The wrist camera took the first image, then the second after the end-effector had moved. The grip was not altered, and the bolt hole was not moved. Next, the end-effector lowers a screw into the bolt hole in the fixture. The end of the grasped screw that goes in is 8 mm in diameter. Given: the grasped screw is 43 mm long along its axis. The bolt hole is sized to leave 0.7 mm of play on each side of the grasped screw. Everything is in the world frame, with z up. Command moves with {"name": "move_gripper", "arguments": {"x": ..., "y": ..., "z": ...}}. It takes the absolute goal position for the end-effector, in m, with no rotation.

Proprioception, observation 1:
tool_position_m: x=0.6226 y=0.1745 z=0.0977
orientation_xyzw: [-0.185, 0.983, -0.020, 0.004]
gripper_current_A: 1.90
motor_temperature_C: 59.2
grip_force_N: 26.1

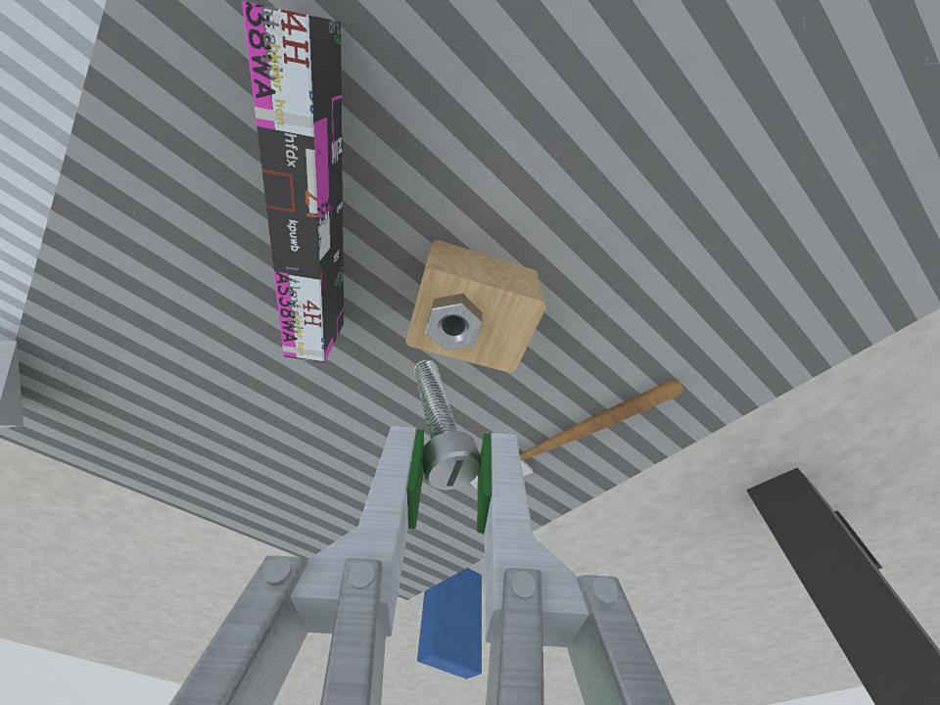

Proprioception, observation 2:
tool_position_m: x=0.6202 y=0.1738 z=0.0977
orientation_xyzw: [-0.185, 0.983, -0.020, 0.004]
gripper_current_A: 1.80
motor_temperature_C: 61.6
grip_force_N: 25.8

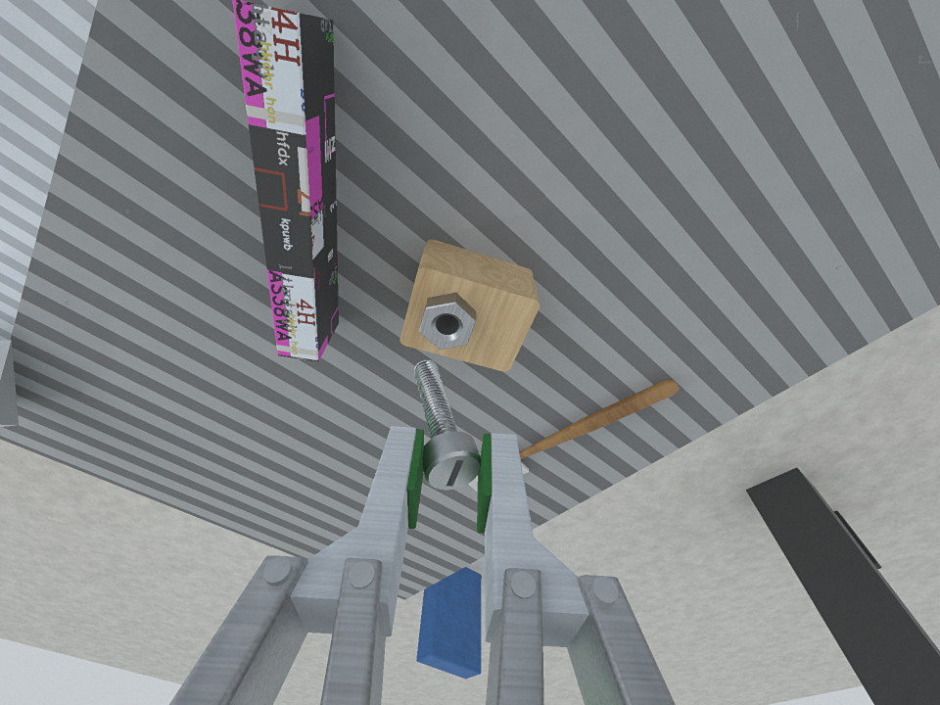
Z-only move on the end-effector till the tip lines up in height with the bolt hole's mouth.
{"name": "move_gripper", "arguments": {"x": 0.6202, "y": 0.1738, "z": 0.0717}}
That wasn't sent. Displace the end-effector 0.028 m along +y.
{"name": "move_gripper", "arguments": {"x": 0.6202, "y": 0.2018, "z": 0.0977}}
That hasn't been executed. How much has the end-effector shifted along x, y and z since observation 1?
x=-0.0024 y=-0.0007 z=0.0000
